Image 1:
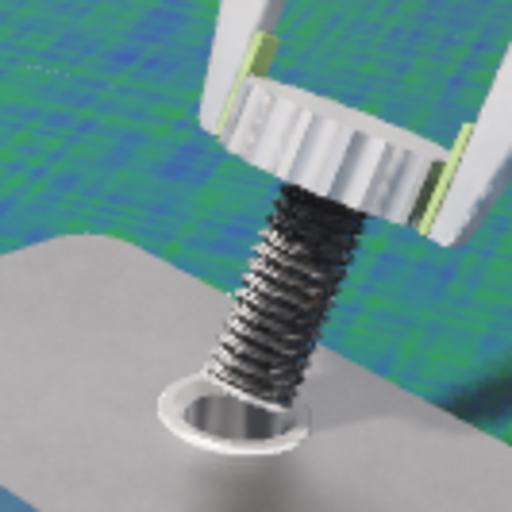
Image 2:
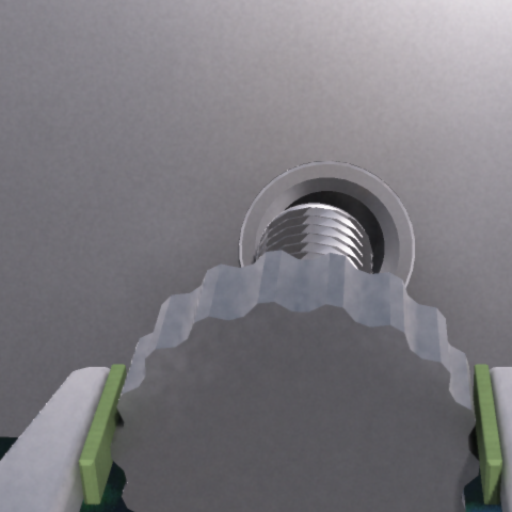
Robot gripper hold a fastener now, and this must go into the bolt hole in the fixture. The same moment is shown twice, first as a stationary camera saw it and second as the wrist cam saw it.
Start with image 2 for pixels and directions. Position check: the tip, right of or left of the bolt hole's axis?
Left
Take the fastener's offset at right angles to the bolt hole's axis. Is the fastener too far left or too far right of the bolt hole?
left
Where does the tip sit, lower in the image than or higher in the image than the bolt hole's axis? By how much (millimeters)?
0.1 mm higher
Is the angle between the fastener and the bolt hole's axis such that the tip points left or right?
Right
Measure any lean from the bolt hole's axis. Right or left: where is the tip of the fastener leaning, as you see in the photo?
right
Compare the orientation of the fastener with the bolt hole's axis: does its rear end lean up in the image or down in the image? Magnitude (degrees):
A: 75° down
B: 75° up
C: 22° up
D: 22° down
D
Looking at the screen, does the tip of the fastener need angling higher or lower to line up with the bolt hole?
Lower
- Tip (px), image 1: [246, 391]
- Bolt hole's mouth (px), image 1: [235, 408]
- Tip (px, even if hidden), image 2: [315, 252]
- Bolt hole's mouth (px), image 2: [327, 249]
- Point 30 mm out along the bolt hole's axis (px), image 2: [327, 277]
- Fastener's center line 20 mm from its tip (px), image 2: [308, 328]
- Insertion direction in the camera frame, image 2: [-0.04, -0.12, 0.99]
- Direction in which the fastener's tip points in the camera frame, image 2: [0.00, -0.48, 0.88]
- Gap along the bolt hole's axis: 3.8 mm
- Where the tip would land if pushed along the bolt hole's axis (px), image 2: [315, 249]
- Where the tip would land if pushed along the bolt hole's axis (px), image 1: [243, 412]
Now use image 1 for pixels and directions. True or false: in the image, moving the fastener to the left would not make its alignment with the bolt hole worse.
True
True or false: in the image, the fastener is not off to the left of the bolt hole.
True
